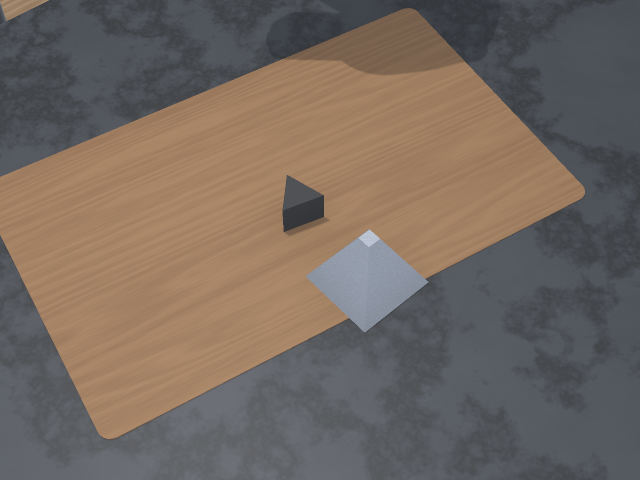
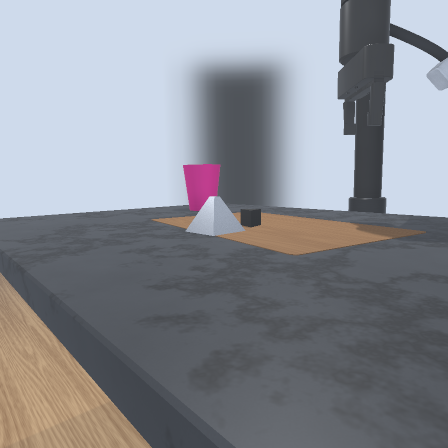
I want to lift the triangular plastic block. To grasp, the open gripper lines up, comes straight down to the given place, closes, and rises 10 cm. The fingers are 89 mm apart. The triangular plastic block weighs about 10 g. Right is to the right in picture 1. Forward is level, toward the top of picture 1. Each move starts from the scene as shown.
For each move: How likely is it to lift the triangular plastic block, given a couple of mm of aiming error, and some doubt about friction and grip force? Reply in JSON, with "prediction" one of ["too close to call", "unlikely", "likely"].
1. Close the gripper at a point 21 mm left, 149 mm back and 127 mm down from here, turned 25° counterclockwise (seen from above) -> {"prediction": "too close to call"}
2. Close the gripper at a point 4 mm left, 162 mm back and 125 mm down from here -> {"prediction": "likely"}
